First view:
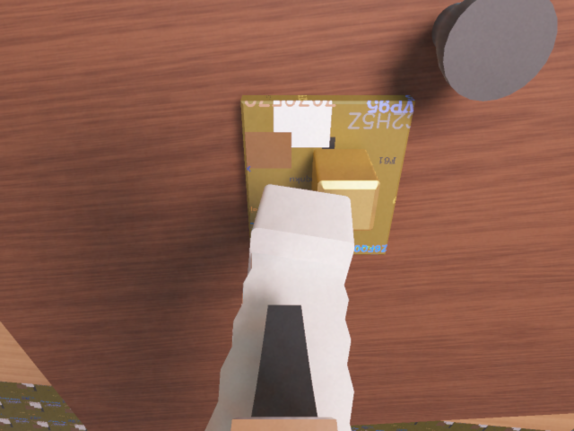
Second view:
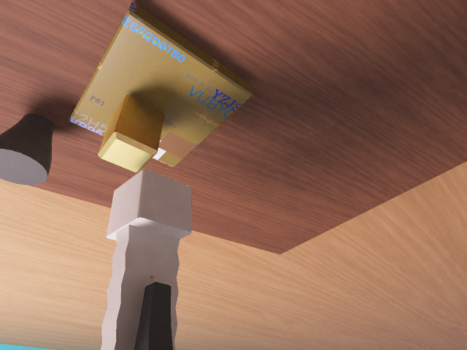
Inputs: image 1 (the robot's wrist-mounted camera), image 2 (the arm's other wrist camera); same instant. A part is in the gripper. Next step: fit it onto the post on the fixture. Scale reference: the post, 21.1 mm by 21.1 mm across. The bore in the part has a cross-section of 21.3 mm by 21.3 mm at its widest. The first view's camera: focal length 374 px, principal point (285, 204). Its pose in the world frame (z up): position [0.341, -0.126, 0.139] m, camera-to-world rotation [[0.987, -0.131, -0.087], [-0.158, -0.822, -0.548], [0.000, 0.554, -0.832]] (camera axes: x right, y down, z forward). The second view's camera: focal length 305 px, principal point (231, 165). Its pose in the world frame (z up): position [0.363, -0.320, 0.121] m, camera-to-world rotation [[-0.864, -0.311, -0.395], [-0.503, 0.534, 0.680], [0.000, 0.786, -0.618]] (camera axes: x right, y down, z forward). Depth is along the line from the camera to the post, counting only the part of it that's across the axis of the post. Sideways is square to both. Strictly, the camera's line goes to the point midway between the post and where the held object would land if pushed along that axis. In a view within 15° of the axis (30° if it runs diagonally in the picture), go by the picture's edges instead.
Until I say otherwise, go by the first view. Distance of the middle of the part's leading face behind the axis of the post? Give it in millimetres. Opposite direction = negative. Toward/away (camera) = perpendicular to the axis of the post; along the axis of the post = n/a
-4
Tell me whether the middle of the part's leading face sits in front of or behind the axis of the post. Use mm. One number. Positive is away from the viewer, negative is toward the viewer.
-4
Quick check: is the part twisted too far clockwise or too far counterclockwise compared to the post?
clockwise
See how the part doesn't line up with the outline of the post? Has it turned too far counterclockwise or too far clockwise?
clockwise
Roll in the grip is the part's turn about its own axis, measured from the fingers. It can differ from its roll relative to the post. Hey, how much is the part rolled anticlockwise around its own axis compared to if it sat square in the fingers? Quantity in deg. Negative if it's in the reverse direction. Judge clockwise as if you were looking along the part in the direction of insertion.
-7
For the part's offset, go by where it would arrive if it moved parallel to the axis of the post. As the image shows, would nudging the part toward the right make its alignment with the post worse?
No
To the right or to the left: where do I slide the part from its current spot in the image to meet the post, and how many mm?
To the right, 16 mm
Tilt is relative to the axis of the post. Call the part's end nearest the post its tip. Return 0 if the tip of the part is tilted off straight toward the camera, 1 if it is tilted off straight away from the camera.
1
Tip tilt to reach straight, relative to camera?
2° toward the camera.
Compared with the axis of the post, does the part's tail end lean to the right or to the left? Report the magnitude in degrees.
left, 5°
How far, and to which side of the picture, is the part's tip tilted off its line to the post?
5° to the right
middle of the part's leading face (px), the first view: (301, 224)
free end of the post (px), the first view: (347, 210)
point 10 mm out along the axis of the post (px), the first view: (351, 227)
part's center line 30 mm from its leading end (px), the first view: (294, 293)
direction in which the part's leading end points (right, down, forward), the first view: [0.10, -0.54, 0.84]
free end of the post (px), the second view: (126, 156)
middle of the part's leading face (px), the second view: (153, 189)
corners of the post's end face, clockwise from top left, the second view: (115, 138), (153, 155), (136, 173), (100, 158)
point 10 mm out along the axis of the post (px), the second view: (121, 174)
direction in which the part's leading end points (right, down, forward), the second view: [-0.07, -0.83, 0.56]
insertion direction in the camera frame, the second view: [0.00, -0.79, 0.62]
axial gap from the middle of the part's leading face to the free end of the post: 11 mm
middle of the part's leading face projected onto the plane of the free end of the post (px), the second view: (156, 171)
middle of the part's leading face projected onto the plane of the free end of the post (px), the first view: (300, 206)
